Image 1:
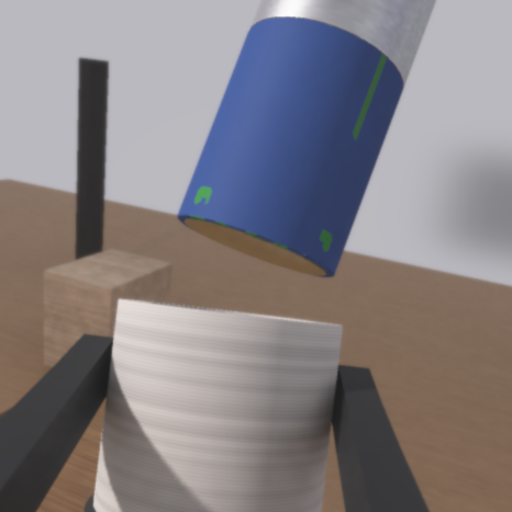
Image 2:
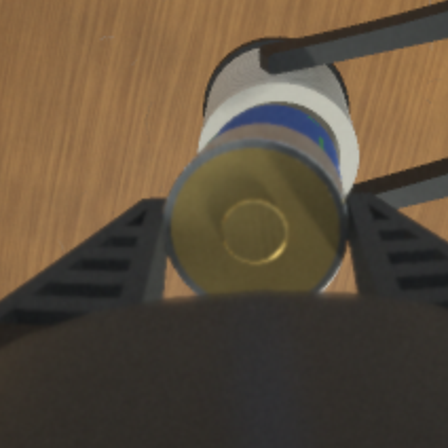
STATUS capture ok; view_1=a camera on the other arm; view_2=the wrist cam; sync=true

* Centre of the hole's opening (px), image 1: (231, 312)
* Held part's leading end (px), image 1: (254, 248)
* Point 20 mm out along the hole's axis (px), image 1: (243, 210)
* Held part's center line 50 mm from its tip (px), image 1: (342, 18)
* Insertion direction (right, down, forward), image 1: [-0.12, 0.99, -0.02]
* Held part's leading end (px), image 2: (272, 169)
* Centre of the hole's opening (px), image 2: (278, 159)
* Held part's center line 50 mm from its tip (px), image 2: (259, 215)
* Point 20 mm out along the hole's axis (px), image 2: (279, 191)
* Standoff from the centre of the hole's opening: 13.0 mm
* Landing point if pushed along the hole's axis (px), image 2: (272, 149)
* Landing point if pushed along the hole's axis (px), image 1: (247, 313)
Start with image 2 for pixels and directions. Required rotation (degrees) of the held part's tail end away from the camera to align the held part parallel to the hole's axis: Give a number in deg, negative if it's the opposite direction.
14
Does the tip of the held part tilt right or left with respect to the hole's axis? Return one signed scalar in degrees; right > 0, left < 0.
3
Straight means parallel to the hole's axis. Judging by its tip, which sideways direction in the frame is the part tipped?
Right
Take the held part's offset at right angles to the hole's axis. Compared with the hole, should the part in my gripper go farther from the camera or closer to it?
It should go farther from the camera.
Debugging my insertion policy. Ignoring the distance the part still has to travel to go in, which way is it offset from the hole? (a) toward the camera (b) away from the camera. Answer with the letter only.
a
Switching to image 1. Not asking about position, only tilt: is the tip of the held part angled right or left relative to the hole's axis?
Left
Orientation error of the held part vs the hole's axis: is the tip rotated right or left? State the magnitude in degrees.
Left, 14°
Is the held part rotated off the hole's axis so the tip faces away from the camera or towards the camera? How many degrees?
Towards, 2°
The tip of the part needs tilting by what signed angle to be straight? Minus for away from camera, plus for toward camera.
-2°
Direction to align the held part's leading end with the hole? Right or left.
Left
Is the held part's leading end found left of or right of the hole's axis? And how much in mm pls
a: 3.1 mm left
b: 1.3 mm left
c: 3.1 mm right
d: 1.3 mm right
c
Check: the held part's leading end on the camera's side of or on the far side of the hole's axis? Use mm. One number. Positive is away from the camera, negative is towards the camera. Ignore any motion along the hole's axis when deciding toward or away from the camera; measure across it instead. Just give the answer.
1.2
